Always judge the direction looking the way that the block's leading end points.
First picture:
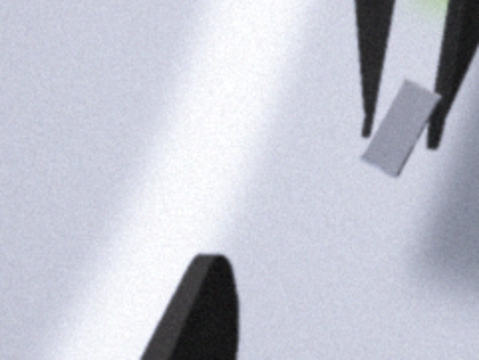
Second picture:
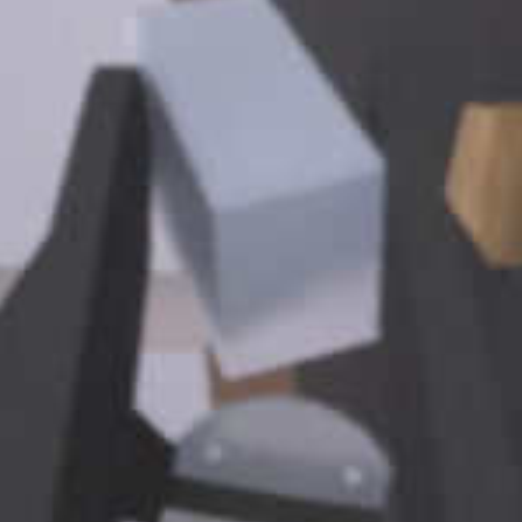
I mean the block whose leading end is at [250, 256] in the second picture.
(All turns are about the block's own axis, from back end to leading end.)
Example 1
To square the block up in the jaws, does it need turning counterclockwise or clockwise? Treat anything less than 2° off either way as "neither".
clockwise
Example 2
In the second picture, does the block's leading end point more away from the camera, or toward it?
away
